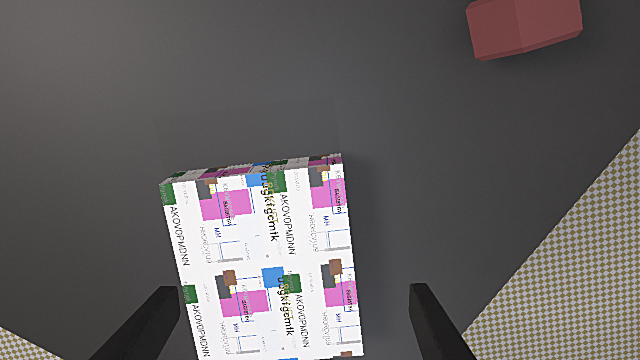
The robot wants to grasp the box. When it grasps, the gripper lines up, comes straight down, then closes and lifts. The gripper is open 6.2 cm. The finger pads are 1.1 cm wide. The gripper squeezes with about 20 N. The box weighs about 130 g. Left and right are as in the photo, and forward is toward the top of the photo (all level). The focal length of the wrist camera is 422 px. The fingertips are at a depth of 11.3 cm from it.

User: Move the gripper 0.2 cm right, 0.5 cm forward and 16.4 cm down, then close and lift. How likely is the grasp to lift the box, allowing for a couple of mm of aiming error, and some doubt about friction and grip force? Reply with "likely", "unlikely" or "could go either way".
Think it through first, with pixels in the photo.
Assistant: Open fingertips: (267, 156) and (363, 155)
Their height above the table: 1.7 cm
Way in: clear.
The fingers overlap it by 1.5 cm from their tips.
They meet a corner or a slope.
That's too steep for friction to hold.
Answer: unlikely

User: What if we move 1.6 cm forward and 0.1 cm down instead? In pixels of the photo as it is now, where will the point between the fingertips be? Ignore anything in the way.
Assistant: (292, 243)

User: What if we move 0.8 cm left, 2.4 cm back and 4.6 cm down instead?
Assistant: (283, 289)

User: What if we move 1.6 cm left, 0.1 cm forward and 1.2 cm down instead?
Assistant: (244, 273)

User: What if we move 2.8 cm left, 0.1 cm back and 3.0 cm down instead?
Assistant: (216, 253)
